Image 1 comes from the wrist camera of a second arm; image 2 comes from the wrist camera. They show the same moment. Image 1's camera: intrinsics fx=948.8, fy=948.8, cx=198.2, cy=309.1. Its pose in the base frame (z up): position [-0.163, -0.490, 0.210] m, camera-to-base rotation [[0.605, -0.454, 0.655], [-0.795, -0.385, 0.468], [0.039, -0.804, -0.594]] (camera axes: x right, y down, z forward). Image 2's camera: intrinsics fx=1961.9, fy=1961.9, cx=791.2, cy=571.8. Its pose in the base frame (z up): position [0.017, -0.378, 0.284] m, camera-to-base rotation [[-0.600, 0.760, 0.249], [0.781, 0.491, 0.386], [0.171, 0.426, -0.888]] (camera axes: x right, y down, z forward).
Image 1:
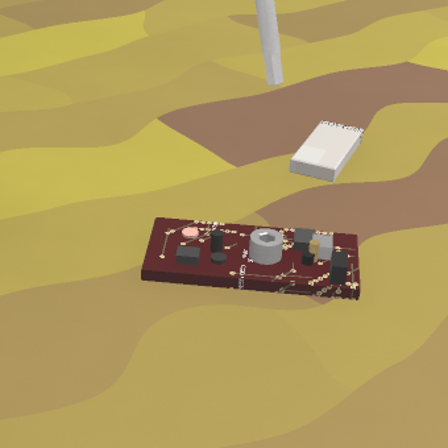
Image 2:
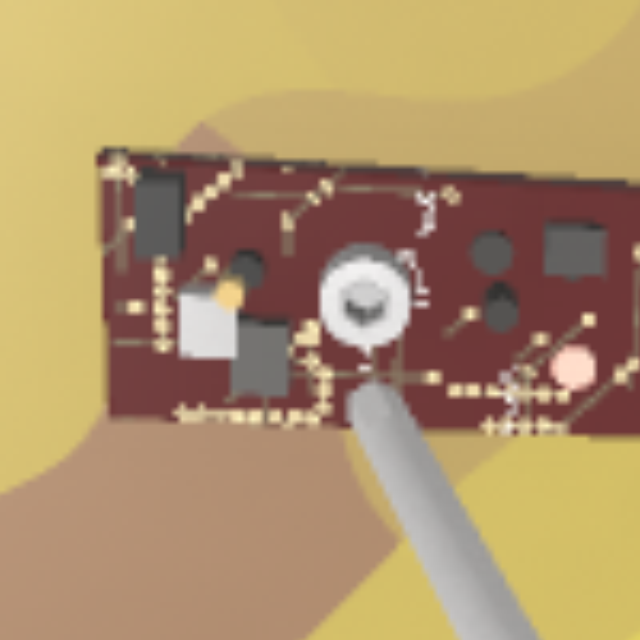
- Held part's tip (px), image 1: (275, 82)
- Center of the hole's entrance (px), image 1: (266, 237)
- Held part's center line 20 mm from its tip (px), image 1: (267, 20)
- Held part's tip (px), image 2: (372, 404)
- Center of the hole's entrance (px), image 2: (365, 304)
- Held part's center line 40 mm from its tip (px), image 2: (466, 579)
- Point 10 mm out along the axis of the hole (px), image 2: (363, 327)
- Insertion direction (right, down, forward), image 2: [-0.17, -0.43, 0.89]
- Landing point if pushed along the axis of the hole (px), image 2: (381, 236)
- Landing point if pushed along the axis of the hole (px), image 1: (260, 250)

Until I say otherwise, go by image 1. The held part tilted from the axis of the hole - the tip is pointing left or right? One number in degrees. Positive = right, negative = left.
12

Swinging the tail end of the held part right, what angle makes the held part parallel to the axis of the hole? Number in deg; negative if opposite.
12

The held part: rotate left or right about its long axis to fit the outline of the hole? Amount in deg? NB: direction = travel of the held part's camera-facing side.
Hard to tell from this view: probably between 11° left and 23° right. A closer look or another angle would help.

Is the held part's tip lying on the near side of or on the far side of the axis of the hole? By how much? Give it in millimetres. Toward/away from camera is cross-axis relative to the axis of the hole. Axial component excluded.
Near side, 9 mm

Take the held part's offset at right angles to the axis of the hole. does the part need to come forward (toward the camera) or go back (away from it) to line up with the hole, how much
back, 9 mm

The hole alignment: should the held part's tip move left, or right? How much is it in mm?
Right, 2 mm

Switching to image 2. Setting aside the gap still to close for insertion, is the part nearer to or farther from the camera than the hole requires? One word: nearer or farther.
nearer
